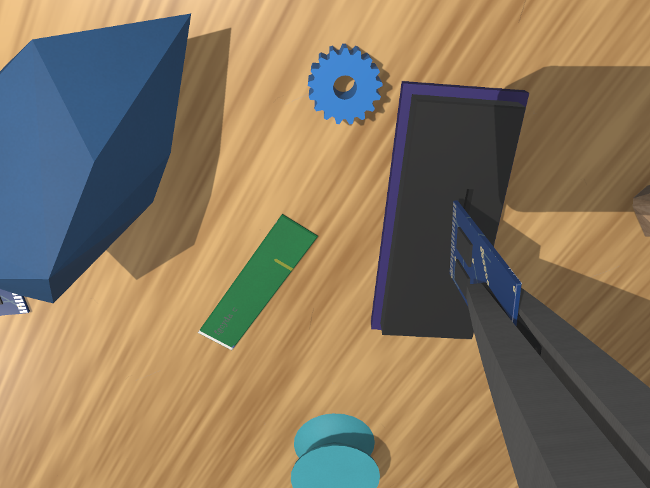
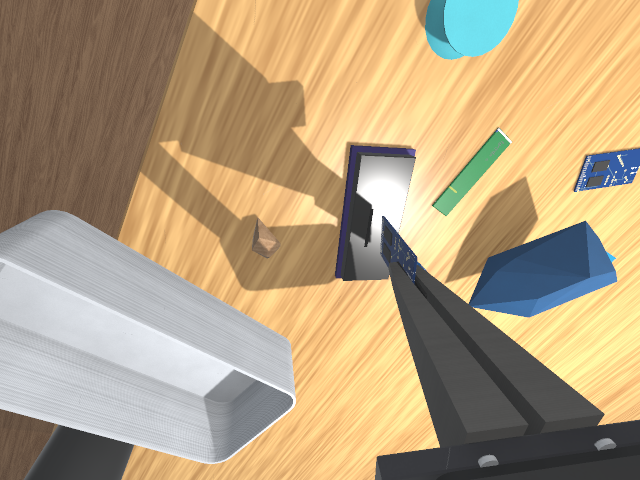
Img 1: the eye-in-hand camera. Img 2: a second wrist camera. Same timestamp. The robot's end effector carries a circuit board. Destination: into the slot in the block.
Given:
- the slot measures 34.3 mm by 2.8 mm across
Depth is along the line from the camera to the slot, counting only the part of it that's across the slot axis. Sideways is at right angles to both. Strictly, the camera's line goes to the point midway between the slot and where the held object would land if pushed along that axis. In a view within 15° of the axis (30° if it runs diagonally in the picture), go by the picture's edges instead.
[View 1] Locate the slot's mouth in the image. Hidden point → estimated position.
(462, 227)
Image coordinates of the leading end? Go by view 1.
(453, 238)
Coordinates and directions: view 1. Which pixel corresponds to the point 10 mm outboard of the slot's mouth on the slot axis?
(468, 237)
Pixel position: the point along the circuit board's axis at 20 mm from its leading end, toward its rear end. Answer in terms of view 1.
(468, 262)
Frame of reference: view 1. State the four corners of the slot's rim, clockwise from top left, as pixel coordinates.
(467, 189), (473, 189), (458, 262), (452, 262)
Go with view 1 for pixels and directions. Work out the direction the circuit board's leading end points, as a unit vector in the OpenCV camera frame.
[-0.09, -0.45, 0.89]
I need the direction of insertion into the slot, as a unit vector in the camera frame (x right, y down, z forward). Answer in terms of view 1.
[-0.02, -0.44, 0.90]
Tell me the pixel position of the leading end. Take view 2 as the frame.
(382, 235)
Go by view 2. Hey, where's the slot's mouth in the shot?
(368, 228)
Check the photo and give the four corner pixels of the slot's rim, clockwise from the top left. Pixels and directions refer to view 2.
(370, 208), (373, 208), (367, 247), (364, 247)
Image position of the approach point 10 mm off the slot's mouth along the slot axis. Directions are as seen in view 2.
(372, 234)
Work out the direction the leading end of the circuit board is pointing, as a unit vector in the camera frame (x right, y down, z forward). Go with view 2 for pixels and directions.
[-0.09, -0.45, 0.89]
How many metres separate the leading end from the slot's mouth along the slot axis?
0.012 m
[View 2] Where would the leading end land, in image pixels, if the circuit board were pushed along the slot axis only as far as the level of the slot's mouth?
(376, 228)
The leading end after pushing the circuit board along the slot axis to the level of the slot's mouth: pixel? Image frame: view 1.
(446, 225)
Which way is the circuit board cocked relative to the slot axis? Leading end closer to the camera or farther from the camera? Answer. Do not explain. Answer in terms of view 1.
closer
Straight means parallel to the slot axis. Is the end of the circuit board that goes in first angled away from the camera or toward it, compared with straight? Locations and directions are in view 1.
toward
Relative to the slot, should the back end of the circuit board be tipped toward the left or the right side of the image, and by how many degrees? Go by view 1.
Toward the left side, 3 degrees
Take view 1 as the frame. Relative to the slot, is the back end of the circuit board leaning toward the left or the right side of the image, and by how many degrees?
Toward the right side, 3 degrees
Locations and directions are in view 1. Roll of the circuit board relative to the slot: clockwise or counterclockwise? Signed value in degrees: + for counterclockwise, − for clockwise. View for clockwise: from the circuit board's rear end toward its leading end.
7
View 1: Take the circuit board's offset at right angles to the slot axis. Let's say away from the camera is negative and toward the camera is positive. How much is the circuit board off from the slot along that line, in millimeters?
+4 mm
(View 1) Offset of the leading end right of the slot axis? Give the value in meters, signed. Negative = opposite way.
-0.006
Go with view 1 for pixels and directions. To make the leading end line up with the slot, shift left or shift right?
right
